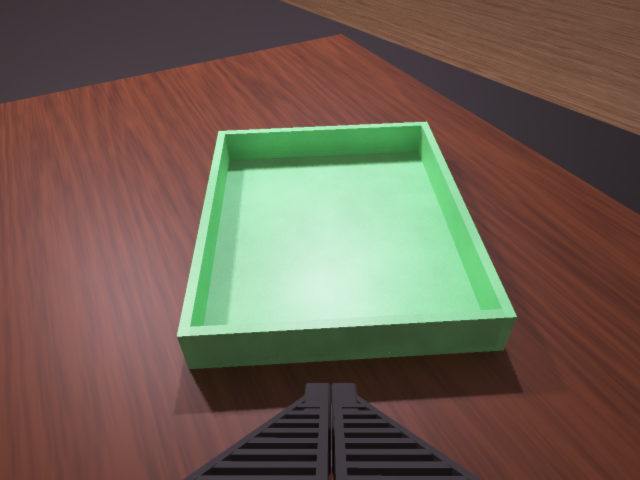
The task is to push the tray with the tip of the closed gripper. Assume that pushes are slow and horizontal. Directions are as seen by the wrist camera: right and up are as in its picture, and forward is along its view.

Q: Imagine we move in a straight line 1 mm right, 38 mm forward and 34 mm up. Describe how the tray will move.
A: It slides along with almost no turn.
